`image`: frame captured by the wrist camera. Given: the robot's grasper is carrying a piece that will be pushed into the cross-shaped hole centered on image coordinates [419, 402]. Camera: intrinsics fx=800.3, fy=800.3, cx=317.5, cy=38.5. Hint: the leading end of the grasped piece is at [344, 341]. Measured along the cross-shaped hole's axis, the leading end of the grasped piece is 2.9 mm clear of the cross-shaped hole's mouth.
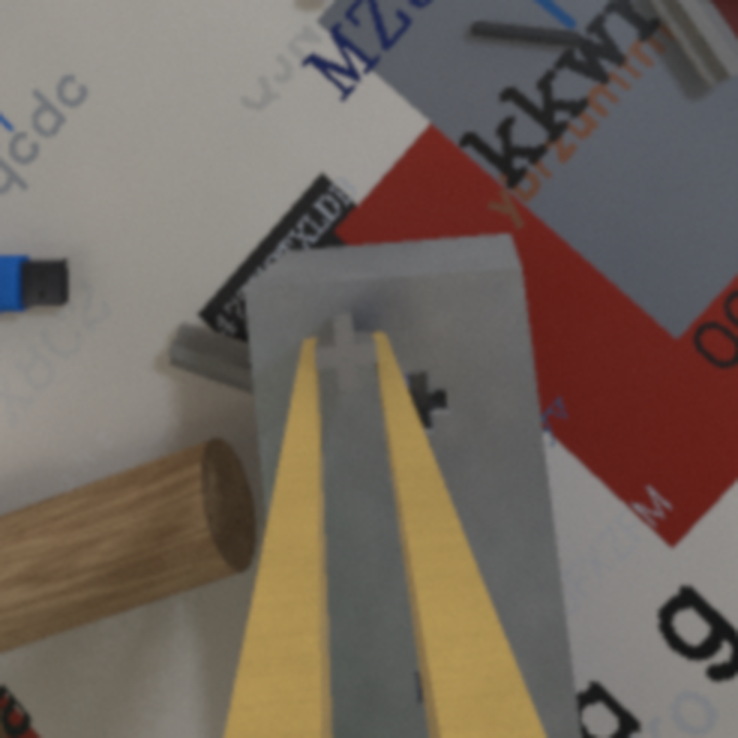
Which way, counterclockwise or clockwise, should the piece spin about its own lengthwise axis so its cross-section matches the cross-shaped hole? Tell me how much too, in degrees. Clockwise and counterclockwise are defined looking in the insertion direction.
0°
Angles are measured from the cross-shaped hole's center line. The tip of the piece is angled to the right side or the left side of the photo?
It is angled to the left side.
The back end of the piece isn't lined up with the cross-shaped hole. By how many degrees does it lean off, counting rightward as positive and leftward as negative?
+5°
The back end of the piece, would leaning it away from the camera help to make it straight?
Yes
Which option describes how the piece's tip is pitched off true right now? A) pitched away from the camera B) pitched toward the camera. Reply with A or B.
A
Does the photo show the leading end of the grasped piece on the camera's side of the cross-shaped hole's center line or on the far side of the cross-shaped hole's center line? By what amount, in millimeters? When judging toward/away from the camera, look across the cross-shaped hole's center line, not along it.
camera's side, 7.2 mm
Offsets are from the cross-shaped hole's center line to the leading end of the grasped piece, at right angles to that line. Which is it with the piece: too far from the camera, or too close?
Too close to the camera, 7.2 mm.
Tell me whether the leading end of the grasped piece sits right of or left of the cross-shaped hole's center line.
left
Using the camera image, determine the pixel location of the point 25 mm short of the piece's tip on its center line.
[345, 354]
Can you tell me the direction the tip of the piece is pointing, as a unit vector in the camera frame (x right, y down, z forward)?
[0.02, 0.28, 0.96]
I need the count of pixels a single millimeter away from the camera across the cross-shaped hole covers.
4.9
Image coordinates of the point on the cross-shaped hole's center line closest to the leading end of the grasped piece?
[418, 407]
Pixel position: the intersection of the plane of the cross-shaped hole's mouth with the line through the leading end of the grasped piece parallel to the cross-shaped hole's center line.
[346, 337]
